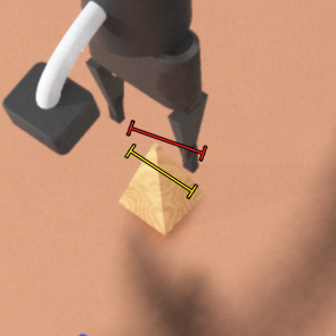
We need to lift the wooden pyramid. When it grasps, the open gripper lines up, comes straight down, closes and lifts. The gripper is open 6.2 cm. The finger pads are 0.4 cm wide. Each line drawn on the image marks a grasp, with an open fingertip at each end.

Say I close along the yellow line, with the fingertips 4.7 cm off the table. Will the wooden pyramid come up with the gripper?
Yes
